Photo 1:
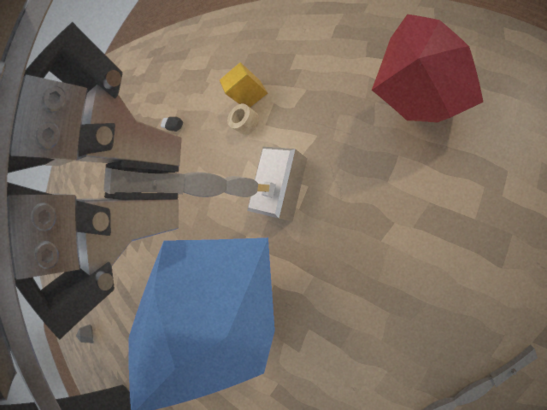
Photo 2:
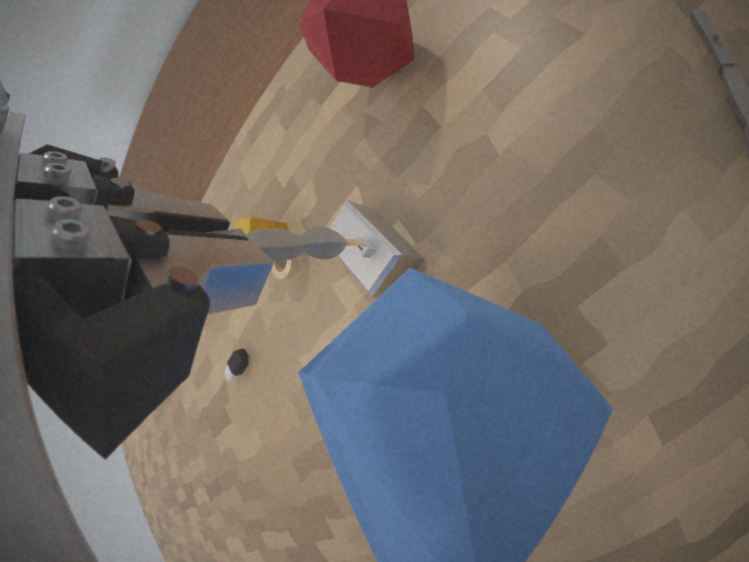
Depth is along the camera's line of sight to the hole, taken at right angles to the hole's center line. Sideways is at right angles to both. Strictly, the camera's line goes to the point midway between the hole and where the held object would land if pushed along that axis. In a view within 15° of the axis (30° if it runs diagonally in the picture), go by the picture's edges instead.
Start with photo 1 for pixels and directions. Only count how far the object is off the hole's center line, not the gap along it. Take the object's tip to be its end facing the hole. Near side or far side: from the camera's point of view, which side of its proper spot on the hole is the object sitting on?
Near side

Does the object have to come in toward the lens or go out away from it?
out

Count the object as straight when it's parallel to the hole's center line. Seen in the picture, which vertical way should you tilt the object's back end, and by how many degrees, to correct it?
Up, 10°

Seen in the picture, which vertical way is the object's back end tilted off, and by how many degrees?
Down, 10°
